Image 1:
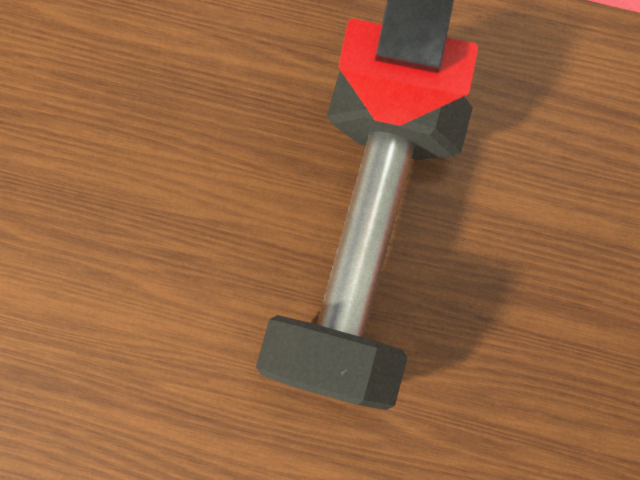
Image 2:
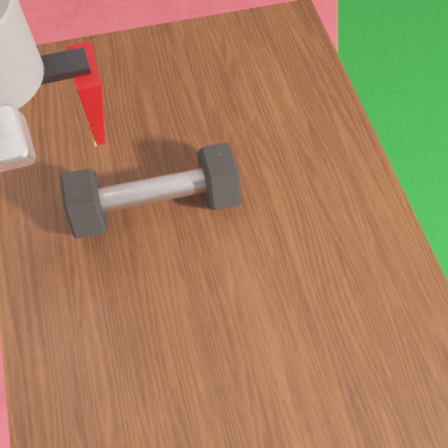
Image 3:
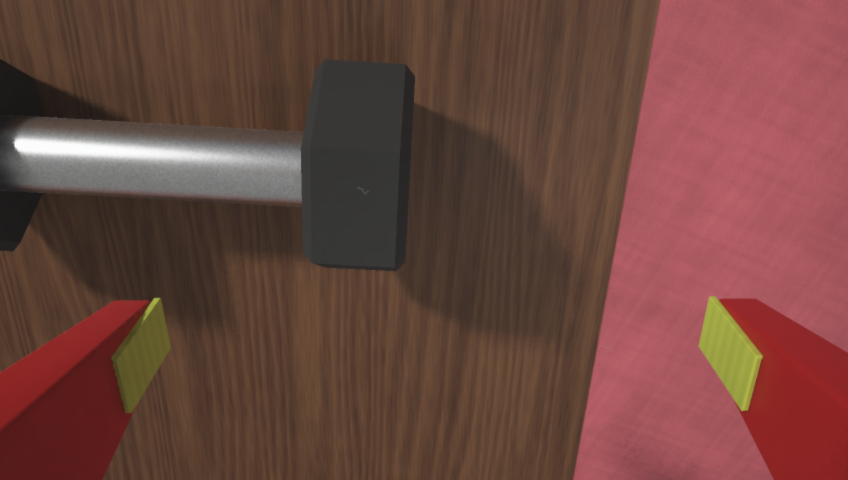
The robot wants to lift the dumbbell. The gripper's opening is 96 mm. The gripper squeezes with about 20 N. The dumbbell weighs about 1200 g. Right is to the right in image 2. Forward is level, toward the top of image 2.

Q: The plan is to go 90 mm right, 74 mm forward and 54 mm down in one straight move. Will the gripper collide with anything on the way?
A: No
